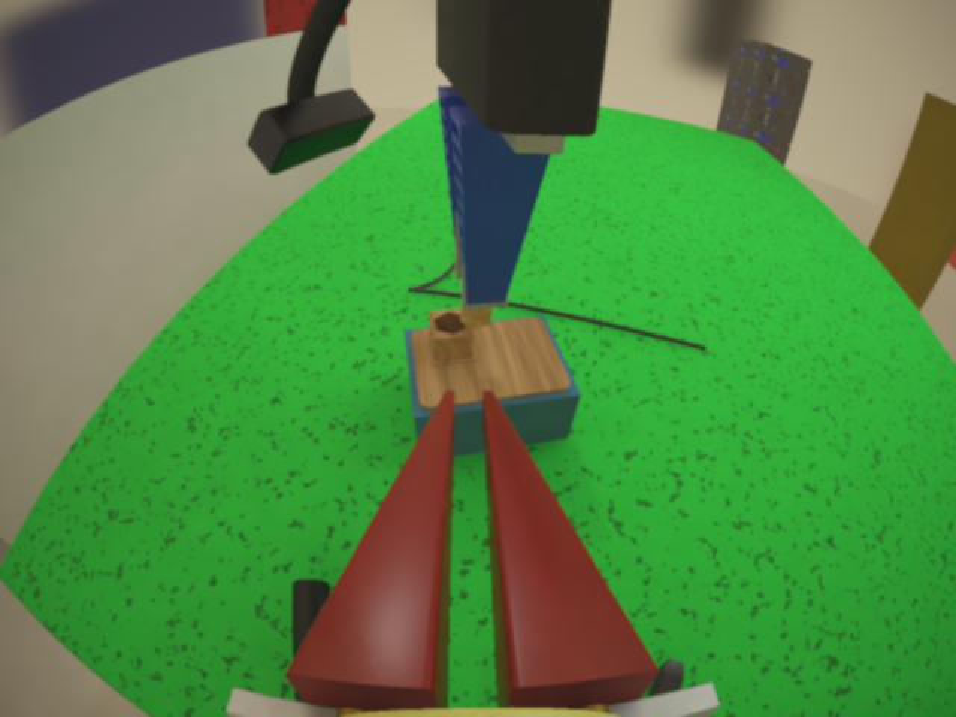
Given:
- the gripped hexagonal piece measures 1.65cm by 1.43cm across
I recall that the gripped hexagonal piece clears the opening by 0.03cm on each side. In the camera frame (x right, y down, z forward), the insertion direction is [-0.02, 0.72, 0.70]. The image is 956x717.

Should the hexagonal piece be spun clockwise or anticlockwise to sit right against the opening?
anticlockwise

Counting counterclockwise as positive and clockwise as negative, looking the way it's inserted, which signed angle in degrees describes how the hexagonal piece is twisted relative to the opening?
-13°

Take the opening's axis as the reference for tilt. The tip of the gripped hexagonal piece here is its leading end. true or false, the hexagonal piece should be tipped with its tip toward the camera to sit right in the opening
true

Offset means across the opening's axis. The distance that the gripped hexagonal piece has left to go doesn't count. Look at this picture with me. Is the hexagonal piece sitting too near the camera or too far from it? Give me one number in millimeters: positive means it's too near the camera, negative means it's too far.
-2 mm

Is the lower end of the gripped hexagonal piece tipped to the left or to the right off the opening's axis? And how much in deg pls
left, 5°

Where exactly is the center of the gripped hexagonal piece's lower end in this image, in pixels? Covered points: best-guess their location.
(475, 316)

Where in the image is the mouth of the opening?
(450, 322)

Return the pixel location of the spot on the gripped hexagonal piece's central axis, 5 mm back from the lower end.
(476, 310)

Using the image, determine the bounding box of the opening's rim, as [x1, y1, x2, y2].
[434, 312, 467, 333]

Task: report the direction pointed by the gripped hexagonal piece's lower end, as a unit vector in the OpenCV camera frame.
[-0.11, 0.53, 0.84]

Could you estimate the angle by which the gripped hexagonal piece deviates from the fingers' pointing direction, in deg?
14°

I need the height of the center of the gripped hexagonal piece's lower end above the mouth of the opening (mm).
2 mm

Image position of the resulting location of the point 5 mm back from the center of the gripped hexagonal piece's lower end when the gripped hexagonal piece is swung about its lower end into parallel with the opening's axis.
(475, 308)

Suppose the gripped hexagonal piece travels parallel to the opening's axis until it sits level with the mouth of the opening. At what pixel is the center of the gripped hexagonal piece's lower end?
(475, 319)
